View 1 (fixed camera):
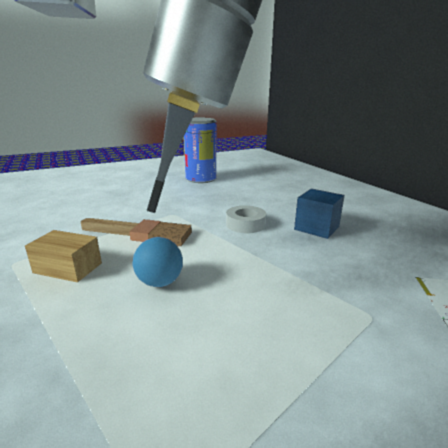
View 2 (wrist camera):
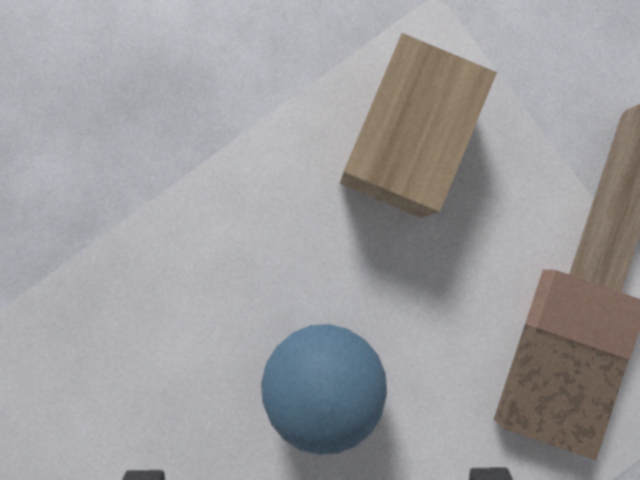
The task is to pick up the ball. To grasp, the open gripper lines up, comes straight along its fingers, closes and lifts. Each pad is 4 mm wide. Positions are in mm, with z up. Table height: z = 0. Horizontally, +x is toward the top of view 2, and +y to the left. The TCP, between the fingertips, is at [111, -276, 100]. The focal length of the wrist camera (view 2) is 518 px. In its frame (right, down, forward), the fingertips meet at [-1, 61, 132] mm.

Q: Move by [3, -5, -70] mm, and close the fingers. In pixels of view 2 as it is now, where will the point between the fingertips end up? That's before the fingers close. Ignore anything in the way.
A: [330, 393]

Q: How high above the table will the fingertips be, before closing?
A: 30 mm

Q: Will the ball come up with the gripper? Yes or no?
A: Yes
